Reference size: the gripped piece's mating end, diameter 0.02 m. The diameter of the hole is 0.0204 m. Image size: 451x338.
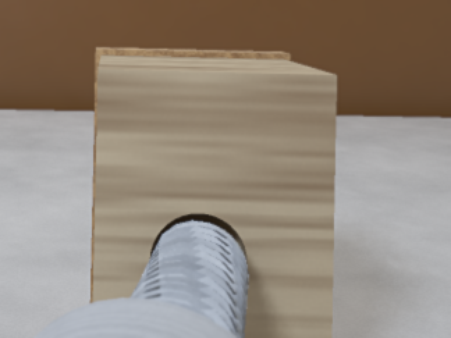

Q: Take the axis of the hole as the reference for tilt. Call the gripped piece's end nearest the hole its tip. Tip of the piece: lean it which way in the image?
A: Left
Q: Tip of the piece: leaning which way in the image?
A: Right
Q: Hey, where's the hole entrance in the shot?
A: (198, 262)
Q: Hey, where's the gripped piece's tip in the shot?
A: (200, 267)
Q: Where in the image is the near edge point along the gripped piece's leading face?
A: (186, 224)
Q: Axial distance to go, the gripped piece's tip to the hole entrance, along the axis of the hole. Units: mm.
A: 3 mm
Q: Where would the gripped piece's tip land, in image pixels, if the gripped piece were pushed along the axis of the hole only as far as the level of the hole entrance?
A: (198, 262)
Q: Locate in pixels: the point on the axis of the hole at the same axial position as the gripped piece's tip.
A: (200, 267)
